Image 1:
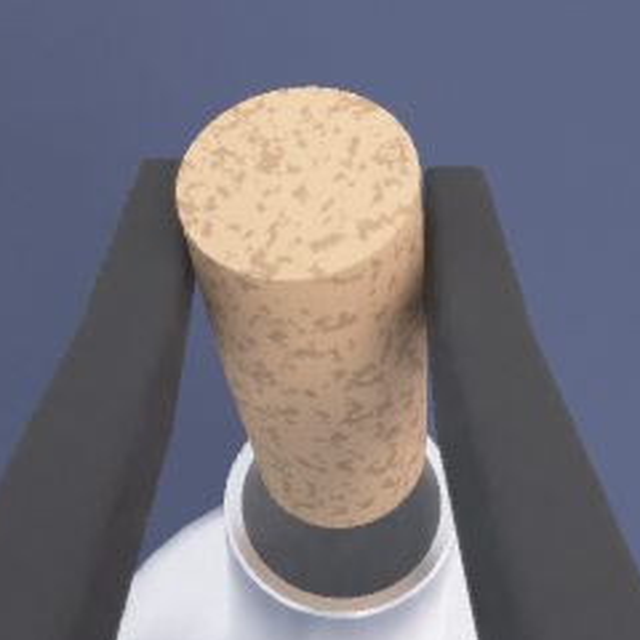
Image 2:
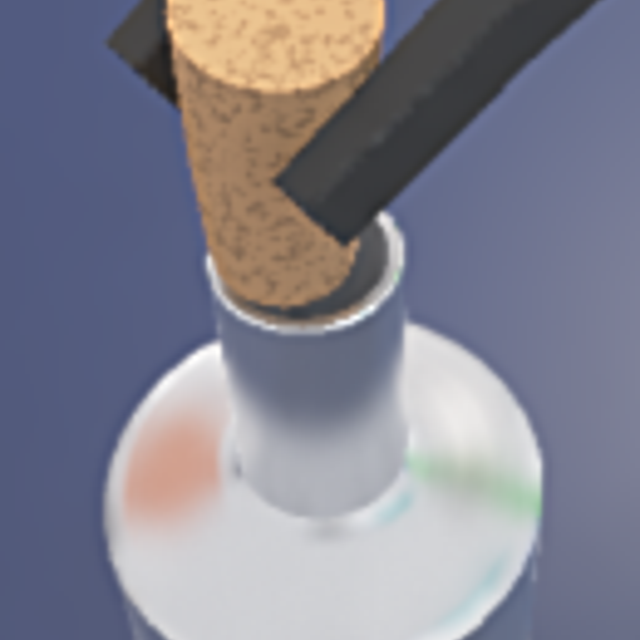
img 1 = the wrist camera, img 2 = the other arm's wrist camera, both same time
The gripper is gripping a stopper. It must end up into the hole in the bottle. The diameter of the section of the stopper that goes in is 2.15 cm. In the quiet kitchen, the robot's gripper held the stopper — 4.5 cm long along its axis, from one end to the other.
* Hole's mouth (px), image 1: (341, 499)
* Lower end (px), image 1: (342, 448)
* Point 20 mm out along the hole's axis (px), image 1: (345, 399)
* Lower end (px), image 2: (283, 245)
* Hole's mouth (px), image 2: (305, 253)
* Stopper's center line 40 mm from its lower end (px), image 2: (277, 41)
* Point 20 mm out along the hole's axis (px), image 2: (296, 149)
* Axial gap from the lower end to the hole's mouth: 0.0045 m
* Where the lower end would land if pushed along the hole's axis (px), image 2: (285, 267)
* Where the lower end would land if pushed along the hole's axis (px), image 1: (341, 469)
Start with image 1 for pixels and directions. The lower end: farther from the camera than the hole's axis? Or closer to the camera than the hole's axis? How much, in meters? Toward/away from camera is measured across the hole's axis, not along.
Farther, 0.0035 m
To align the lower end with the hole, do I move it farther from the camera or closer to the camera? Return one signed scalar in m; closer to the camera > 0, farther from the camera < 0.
0.0035
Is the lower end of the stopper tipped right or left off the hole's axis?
Right
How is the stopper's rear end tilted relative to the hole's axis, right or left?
Left
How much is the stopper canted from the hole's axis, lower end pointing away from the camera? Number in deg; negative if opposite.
-1
